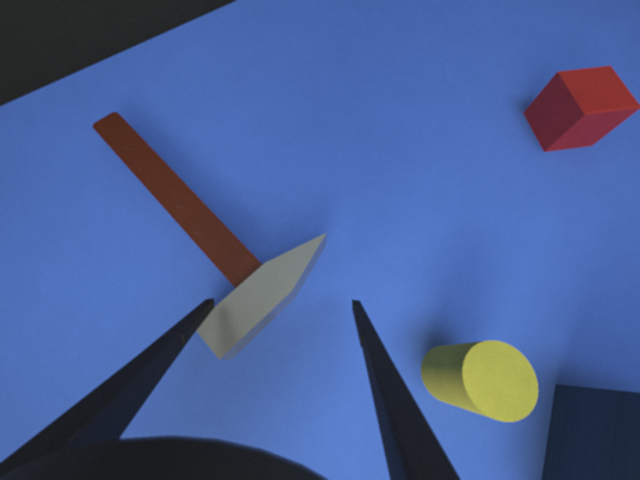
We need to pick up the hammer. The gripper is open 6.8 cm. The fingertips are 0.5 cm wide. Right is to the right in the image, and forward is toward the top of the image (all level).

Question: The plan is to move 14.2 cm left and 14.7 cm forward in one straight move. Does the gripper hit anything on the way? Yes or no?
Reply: No

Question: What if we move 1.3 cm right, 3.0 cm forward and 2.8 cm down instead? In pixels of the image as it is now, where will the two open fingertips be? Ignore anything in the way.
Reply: (256, 261) and (365, 262)

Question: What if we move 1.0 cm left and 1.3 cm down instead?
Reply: (203, 306) and (330, 308)
